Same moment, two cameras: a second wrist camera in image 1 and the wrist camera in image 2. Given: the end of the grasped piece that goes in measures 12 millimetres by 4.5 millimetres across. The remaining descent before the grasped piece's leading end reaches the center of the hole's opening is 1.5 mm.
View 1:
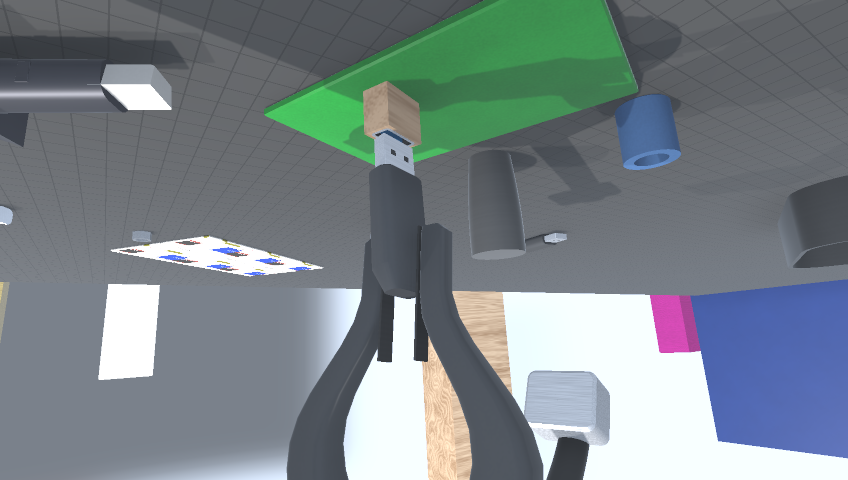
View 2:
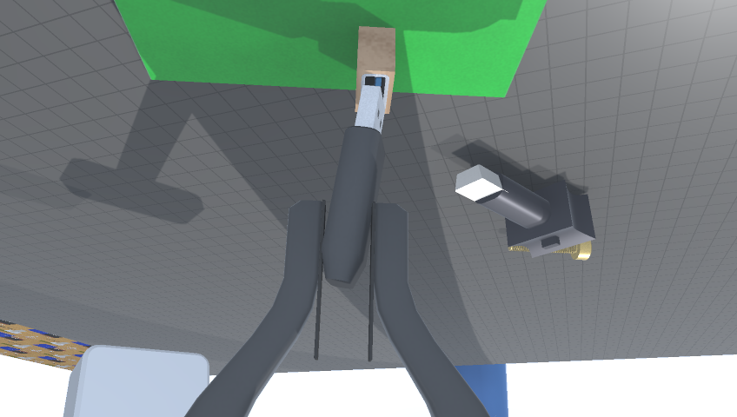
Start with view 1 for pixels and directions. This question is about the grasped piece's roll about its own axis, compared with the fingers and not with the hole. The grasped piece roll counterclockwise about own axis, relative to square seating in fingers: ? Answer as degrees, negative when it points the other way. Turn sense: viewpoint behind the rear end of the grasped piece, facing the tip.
10
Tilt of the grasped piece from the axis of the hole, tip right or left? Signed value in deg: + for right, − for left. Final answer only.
-1
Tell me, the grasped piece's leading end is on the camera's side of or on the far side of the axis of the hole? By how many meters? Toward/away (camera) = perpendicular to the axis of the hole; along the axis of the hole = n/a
0.000 m
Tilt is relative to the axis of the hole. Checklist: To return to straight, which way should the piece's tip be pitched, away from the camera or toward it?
The tip should be pitched 12° toward the camera.
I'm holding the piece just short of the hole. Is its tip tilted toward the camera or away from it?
Away from the camera.
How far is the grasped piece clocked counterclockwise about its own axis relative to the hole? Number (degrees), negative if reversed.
9
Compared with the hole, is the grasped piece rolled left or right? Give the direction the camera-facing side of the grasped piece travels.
Left
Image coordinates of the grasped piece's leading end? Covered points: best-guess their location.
(393, 143)
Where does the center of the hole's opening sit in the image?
(393, 139)
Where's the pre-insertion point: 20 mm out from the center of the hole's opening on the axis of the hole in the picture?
(396, 202)
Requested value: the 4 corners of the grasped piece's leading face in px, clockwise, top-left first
(373, 139), (383, 131), (412, 148), (402, 154)
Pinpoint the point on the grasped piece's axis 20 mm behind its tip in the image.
(397, 201)
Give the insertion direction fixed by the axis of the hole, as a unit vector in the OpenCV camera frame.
[-0.06, -0.97, 0.23]
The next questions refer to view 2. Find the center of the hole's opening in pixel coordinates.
(374, 93)
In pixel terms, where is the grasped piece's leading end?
(374, 97)
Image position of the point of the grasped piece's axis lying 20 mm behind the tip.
(360, 171)
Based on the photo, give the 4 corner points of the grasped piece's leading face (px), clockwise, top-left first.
(362, 84), (380, 85), (385, 110), (368, 108)
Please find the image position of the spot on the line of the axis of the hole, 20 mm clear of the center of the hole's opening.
(372, 160)
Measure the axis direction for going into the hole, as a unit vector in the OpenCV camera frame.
[0.02, -0.89, 0.45]
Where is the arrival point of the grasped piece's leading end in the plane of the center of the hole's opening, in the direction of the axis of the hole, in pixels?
(374, 93)
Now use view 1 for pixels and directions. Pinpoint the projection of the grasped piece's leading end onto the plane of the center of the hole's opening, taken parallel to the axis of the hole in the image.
(393, 139)
